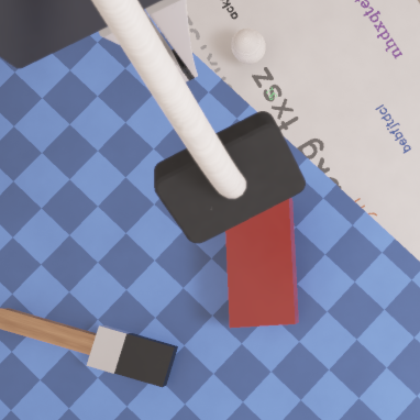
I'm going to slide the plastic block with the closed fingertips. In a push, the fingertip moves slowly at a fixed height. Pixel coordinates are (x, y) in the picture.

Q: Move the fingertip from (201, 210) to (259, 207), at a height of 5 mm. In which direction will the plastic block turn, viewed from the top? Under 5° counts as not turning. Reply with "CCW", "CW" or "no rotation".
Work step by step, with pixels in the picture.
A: In the picture, it goes mostly right.
The center of mass is at (262, 261).
The push's line passes above the center of mass.
Pushing right, above the center of mass, turns it clockwise.
Answer: CW
